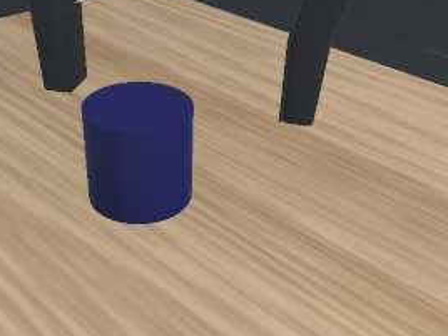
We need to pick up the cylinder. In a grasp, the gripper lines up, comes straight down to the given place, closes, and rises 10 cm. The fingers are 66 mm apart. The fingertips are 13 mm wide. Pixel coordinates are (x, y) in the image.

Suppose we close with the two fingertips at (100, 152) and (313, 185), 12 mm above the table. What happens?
A finger hits the cylinder on the way in.
